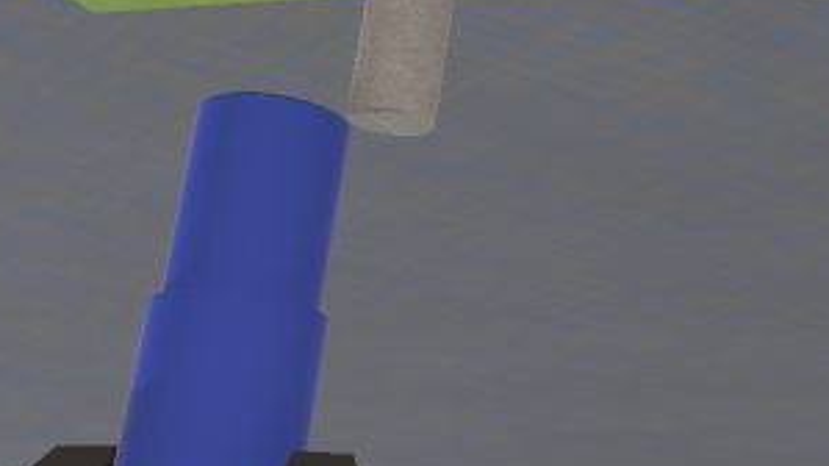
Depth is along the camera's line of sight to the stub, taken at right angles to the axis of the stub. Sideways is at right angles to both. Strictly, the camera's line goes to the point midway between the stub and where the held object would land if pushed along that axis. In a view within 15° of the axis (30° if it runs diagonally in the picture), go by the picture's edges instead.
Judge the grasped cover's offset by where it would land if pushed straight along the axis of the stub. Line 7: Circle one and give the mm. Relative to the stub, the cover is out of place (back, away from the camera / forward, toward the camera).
Forward, toward the camera, 3 mm

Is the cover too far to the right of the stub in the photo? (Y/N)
N
